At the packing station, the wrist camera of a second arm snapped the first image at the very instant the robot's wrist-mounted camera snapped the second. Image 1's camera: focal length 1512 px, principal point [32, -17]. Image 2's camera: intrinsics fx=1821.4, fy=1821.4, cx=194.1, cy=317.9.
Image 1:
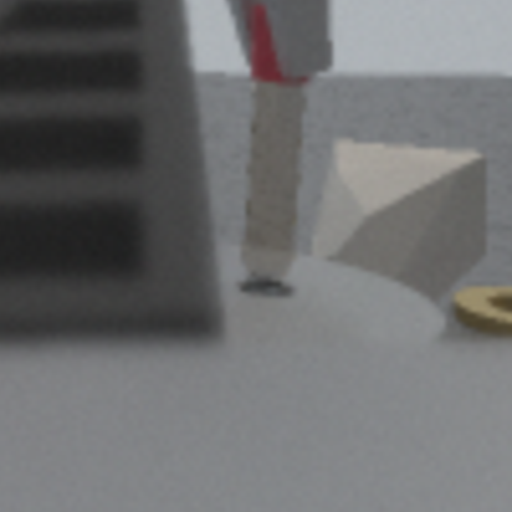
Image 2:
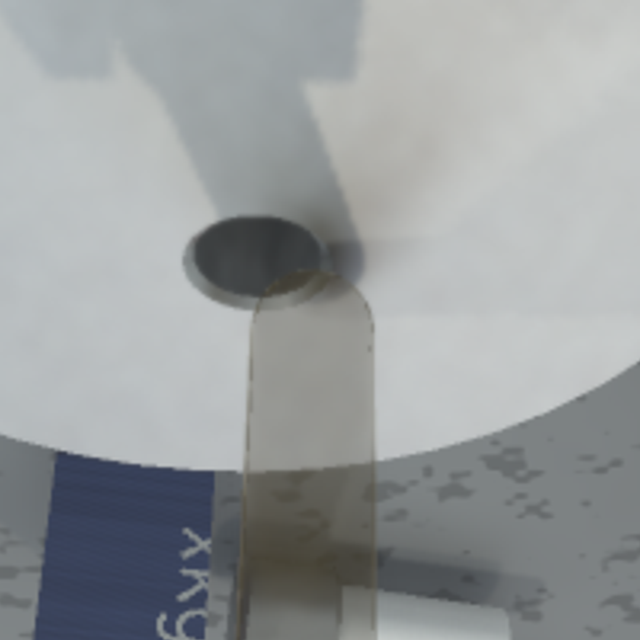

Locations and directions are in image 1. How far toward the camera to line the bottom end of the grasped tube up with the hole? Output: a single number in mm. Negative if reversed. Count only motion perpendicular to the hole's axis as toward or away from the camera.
4.8

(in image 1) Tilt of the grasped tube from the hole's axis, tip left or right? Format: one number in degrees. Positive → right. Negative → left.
0
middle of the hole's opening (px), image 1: [266, 287]
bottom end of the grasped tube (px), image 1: [266, 280]
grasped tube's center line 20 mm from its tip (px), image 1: [273, 177]
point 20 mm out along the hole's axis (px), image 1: [273, 182]
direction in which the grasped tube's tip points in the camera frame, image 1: [-0.06, 1.00, 0.07]
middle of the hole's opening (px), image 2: [257, 264]
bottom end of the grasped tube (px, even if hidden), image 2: [313, 284]
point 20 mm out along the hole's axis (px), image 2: [246, 485]
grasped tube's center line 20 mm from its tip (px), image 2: [308, 504]
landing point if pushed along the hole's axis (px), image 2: [313, 282]
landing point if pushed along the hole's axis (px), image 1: [266, 281]

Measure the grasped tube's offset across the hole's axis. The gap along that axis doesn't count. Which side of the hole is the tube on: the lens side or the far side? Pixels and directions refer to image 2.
the far side

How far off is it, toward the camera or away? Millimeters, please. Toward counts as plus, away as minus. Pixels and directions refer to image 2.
-2.0 mm

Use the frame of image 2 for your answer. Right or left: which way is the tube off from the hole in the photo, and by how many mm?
Right, 4.3 mm

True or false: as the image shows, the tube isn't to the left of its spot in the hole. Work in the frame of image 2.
True
